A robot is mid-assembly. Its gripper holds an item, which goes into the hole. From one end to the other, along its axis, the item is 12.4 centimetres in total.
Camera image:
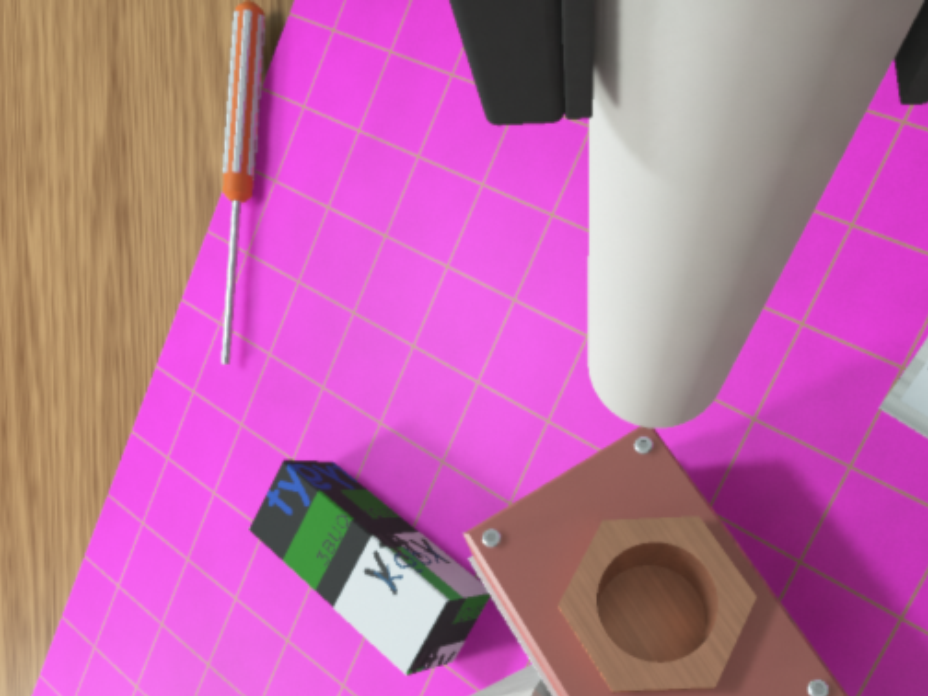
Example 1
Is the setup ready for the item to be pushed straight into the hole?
Not yet. Swing the item's tail end 8° further from the camera, pivoting on its tip. Move the item 11.9 mm to the right and 30.7 mm nearer to the camera. Then slide it straight in.
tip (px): (657, 361)
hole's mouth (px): (657, 600)
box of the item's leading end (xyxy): [588, 296, 726, 427]
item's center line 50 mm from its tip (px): (683, 256)

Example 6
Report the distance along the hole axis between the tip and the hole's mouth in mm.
Hard to tell from nearly end-on: roughly 63 to 87 mm. A side view would help.
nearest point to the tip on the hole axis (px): (684, 528)
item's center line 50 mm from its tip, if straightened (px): (683, 208)
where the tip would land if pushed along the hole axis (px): (638, 472)
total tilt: 9°
